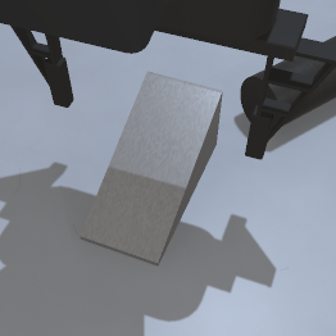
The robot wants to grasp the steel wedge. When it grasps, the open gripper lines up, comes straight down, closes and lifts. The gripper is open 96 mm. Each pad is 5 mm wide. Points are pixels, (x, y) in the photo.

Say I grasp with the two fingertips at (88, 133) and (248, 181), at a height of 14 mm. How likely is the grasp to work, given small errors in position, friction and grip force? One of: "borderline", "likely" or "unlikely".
likely
